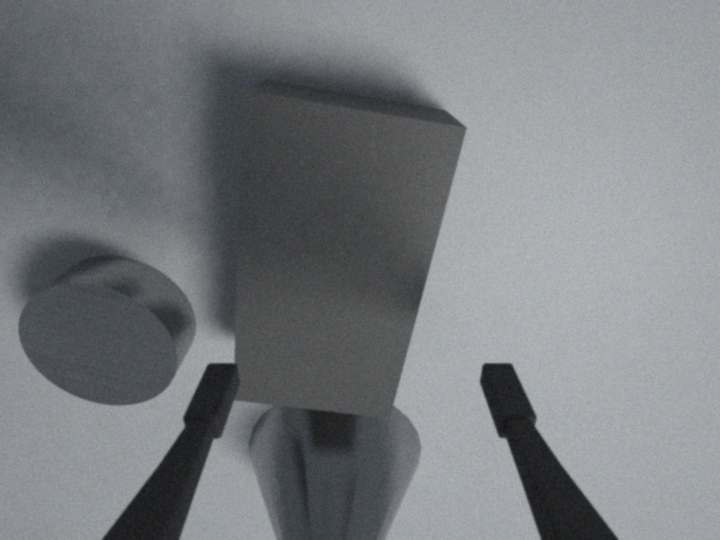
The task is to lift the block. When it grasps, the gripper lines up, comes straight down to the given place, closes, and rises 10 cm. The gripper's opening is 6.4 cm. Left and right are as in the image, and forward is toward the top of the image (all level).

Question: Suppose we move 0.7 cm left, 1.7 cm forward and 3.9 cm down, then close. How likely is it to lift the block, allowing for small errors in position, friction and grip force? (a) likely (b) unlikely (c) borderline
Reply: a
